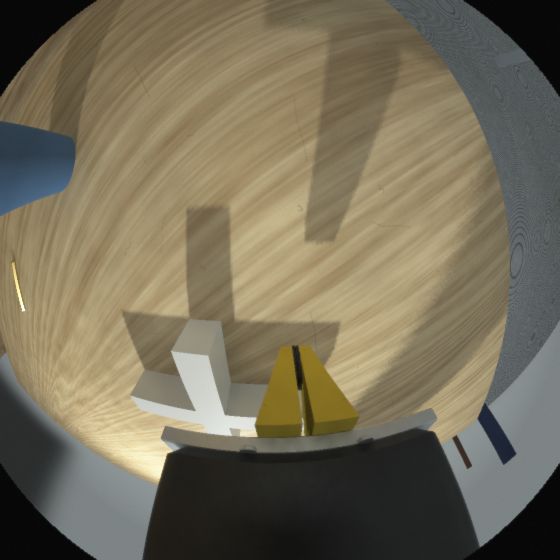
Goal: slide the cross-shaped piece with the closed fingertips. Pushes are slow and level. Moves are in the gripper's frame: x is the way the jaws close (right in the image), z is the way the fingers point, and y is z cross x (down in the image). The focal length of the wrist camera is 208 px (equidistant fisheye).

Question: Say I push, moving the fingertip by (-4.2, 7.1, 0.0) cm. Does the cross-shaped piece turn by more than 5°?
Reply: Yes.

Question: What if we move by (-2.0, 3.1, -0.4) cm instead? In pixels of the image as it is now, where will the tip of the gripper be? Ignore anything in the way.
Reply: (258, 394)

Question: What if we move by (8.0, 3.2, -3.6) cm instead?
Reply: (433, 413)
